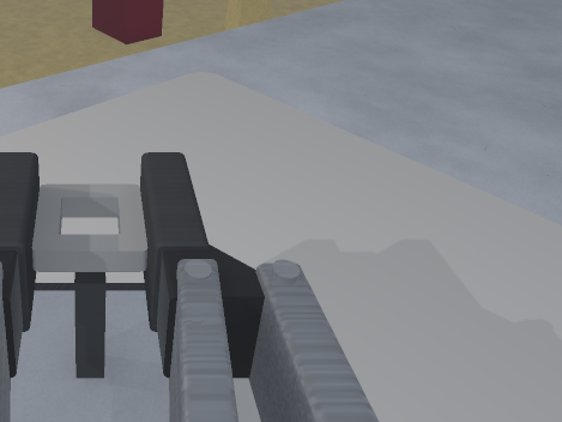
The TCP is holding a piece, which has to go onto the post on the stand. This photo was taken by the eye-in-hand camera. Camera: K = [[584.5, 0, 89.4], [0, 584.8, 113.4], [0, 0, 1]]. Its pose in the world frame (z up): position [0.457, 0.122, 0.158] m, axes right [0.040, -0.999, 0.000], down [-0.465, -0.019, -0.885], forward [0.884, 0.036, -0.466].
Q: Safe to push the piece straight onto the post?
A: Yes. It's lined up and straight, so push it straight on.
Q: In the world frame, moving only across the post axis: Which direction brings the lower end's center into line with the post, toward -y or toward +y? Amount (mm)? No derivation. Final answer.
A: -y, 0.1 mm
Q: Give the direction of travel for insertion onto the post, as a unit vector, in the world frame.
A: [0.00, 0.00, -1.00]
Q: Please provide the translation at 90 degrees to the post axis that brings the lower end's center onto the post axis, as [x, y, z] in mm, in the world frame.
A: [-1.5, -0.1, 0.0]
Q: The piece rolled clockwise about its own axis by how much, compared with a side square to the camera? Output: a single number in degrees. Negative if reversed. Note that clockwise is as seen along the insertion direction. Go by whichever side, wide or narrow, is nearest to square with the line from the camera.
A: 0
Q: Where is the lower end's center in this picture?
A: (89, 235)
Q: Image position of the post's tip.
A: (90, 272)
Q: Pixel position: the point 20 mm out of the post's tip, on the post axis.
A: (90, 203)
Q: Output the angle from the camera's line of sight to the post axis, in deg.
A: 47°
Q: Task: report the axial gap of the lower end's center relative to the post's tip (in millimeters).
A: 9.6 mm
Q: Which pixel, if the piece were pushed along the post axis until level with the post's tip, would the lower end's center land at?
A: (89, 267)
